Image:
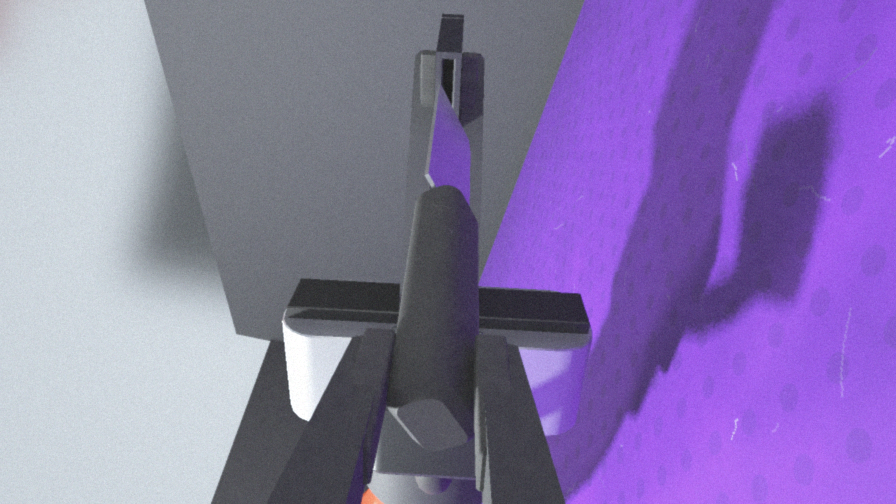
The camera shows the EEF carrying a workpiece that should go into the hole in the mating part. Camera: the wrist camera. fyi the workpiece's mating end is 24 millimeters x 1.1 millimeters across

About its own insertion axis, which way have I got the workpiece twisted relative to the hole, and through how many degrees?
Counterclockwise, through 28 degrees.
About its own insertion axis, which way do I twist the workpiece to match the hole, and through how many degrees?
Clockwise, through 28 degrees.
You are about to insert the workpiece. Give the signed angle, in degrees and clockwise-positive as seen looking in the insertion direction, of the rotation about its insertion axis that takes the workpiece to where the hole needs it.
+28°
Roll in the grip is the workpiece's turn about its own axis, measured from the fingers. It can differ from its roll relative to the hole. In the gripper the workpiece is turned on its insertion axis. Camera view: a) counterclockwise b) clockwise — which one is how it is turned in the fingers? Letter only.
a
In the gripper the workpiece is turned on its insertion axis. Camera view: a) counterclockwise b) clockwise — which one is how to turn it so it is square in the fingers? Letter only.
b
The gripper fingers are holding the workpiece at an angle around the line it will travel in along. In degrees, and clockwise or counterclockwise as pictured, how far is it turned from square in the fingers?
28 degrees, counterclockwise
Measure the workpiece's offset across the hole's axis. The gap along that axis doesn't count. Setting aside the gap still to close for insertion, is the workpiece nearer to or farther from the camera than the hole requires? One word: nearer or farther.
farther
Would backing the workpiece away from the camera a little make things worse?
Yes
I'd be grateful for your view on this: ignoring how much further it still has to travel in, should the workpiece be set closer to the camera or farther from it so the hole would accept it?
closer
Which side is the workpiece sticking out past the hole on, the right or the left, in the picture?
right
